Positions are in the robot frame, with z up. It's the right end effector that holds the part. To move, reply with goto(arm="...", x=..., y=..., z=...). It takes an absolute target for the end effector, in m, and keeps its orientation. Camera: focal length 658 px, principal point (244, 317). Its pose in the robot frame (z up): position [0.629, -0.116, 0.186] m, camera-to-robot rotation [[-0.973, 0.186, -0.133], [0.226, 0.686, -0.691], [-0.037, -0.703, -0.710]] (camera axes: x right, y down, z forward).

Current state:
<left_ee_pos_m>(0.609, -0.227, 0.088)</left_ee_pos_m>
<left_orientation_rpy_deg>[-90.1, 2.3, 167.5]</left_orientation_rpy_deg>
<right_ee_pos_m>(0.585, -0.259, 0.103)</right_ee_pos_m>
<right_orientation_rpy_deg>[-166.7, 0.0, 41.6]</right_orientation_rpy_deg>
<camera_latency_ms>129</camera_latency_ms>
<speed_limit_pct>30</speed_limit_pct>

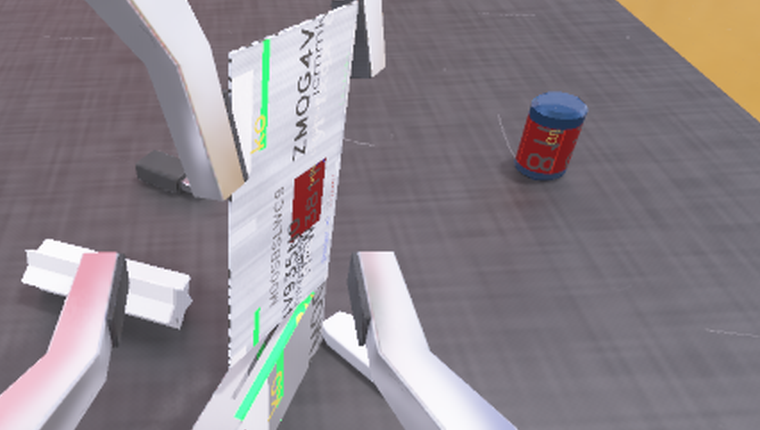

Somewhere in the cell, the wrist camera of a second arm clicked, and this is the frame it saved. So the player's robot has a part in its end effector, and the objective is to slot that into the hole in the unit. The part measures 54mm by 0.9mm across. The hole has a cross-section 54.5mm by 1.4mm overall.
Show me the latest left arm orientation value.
[-90.1, 2.3, 167.5]
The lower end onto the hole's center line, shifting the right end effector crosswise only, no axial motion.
goto(arm="right", x=0.589, y=-0.259, z=0.103)
